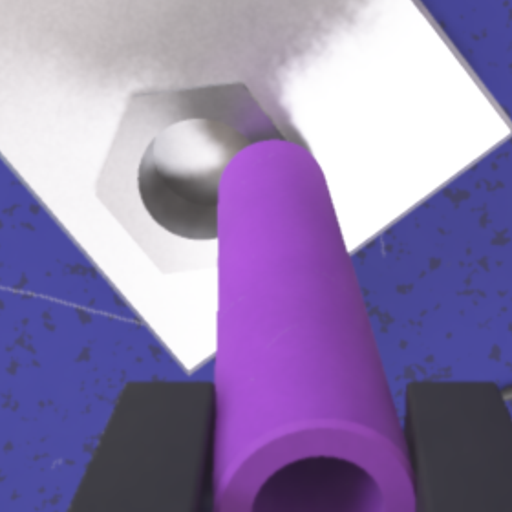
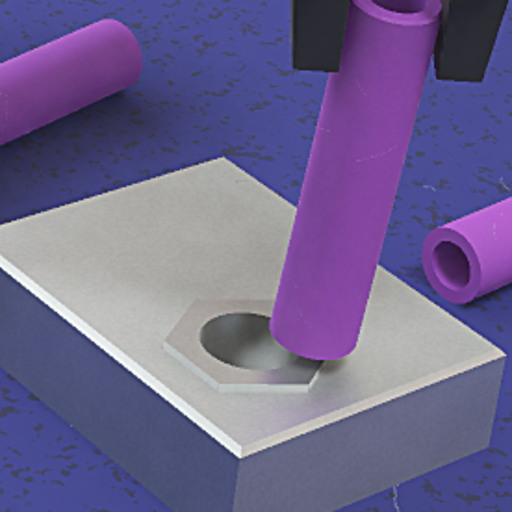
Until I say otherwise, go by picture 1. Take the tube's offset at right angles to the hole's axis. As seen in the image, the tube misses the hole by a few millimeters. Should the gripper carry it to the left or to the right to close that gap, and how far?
To the left, 11.5 mm
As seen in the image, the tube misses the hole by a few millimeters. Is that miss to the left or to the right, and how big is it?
To the right, 11.5 mm
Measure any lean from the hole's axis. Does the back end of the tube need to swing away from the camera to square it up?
No
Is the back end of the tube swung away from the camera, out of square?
Yes
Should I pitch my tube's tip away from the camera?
Yes.
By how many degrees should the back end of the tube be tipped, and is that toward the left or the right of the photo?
4°, toward the left.
